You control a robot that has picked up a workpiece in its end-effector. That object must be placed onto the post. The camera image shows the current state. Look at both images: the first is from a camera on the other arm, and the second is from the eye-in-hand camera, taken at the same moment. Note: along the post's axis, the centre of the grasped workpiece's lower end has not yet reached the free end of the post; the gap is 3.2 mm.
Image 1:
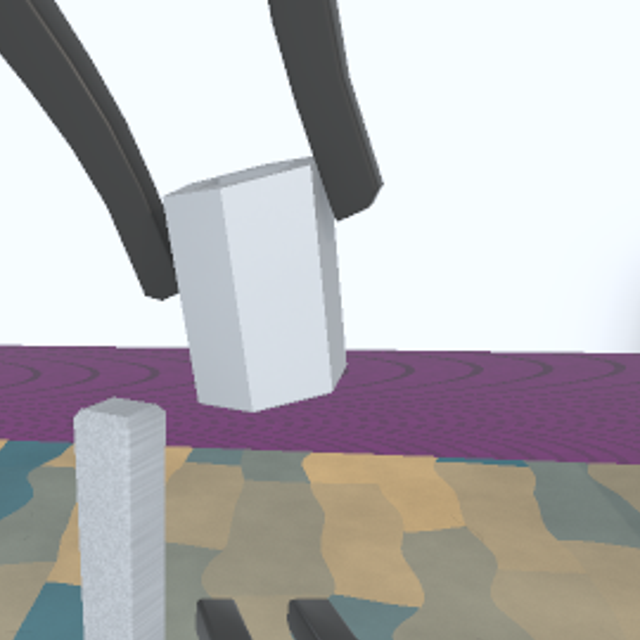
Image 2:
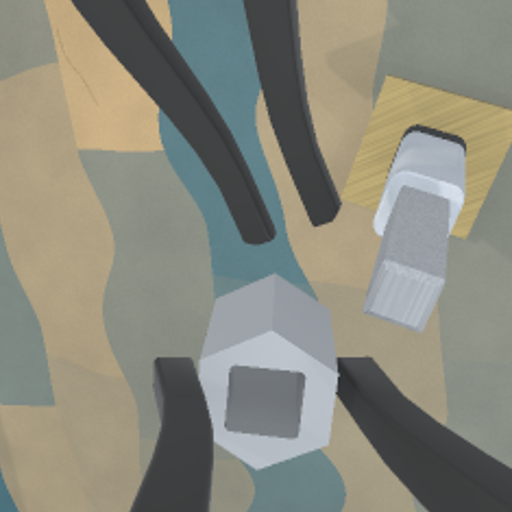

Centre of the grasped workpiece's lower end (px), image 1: (272, 385)
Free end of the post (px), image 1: (119, 406)
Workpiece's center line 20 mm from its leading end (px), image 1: (257, 272)
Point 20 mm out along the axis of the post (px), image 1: (117, 293)
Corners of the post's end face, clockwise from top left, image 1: (79, 409), (113, 396), (159, 403), (126, 418)
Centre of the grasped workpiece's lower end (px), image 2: (268, 333)
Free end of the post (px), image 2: (402, 299)
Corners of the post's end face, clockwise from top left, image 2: (386, 267), (438, 285), (417, 330), (367, 312)
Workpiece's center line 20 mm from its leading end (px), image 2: (266, 369)
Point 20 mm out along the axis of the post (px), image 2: (394, 340)
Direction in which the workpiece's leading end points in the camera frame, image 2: [0.22, -0.34, 0.91]
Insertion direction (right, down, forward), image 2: [0.38, -0.41, 0.83]
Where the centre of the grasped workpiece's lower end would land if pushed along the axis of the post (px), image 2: (271, 327)
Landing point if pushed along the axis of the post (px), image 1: (271, 402)
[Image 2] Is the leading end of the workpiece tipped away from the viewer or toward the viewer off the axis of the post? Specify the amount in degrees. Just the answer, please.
7° away
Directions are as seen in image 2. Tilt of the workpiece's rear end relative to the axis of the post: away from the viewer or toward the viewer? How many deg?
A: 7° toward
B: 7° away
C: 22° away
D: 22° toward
A
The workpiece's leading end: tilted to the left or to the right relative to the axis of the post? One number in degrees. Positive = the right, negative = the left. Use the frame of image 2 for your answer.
-9
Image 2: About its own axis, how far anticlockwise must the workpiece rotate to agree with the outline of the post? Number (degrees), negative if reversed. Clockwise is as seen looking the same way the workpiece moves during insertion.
-13
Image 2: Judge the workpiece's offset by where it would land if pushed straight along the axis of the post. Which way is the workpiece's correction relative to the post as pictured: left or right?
Right
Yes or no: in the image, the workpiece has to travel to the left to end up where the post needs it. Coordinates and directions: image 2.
No
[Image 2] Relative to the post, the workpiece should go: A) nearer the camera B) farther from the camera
A
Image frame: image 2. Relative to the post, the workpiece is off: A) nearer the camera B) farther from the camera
B
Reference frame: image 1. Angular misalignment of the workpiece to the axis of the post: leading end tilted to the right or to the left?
Right
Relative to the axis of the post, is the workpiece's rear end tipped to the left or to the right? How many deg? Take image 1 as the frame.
11° left
